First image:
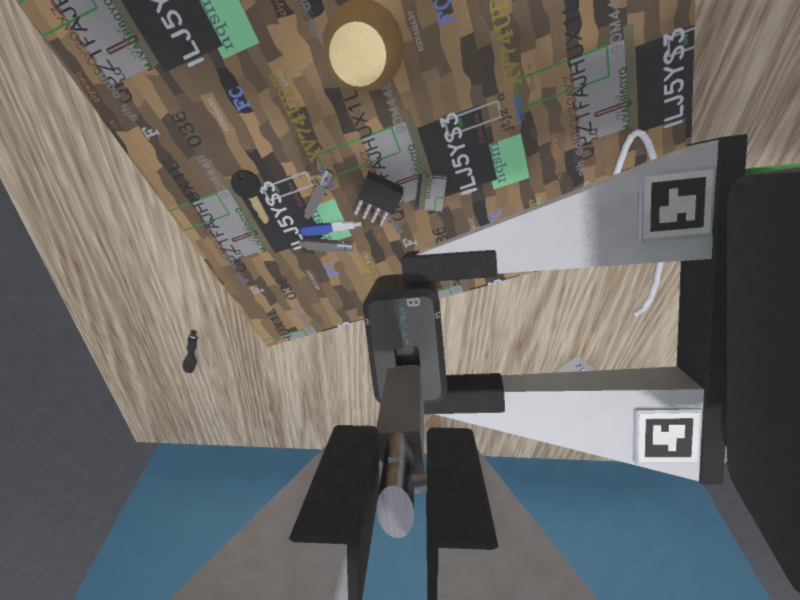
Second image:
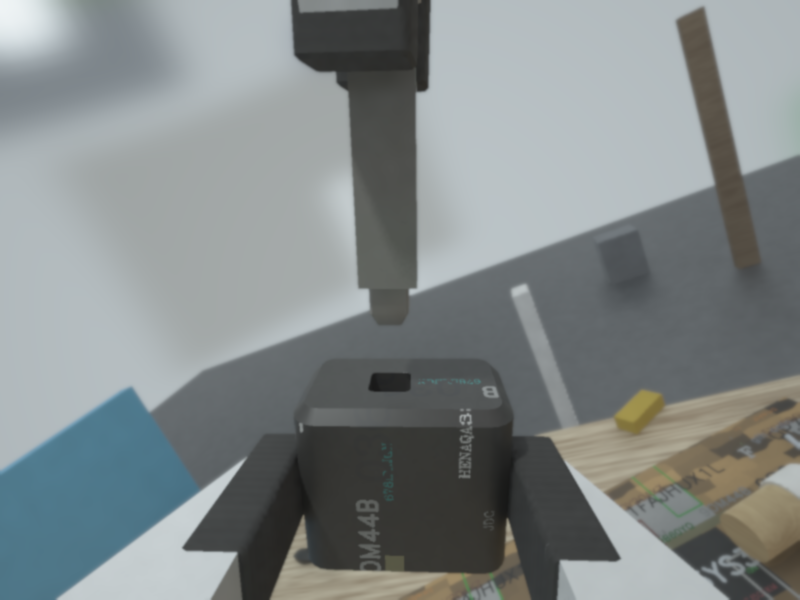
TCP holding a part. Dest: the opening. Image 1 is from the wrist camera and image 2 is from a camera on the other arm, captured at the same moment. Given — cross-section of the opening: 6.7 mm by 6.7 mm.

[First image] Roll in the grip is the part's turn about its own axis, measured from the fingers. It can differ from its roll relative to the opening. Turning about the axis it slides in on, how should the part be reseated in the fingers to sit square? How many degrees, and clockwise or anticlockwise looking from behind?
6 degrees clockwise
